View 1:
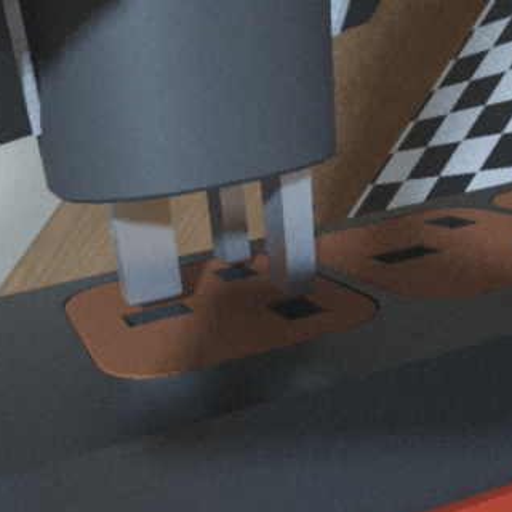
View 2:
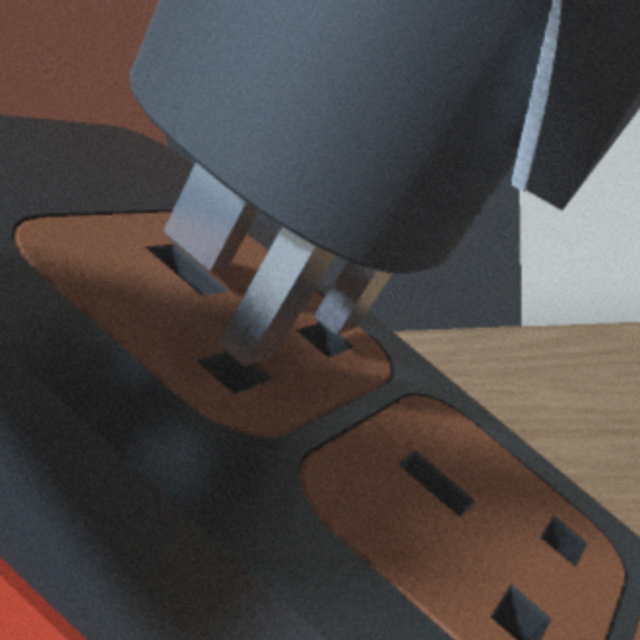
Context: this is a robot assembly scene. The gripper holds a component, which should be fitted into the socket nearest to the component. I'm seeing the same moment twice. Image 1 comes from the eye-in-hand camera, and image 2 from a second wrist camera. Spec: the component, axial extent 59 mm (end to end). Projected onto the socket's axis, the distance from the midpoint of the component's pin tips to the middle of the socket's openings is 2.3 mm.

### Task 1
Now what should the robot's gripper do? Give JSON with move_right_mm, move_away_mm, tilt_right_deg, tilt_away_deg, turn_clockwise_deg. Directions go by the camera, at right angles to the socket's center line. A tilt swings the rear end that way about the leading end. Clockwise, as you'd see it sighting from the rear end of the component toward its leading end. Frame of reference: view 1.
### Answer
{"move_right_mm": 0.2, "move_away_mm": -0.1, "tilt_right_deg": 0, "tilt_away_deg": 0, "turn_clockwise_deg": 0}
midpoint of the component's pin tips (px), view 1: [200, 287]
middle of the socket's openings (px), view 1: [204, 302]
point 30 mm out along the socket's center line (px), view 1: [176, 86]
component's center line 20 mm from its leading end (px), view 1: [182, 147]
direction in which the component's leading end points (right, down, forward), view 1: [0.15, 0.90, 0.41]
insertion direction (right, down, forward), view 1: [0.15, 0.90, 0.42]
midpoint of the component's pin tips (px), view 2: [237, 290]
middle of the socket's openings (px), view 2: [230, 305]
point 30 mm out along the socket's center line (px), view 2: [348, 87]
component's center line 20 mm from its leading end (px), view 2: [315, 148]
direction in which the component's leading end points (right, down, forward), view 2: [-0.53, 0.70, 0.47]
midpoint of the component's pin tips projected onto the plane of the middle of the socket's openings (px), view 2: [229, 304]
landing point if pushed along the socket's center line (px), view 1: [202, 302]
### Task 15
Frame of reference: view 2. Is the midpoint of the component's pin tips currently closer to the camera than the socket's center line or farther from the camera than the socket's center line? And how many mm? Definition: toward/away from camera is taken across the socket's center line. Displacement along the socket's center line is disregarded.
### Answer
0.2 mm farther
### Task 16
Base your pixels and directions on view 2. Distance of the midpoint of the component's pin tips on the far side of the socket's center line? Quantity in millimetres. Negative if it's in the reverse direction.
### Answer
0.2
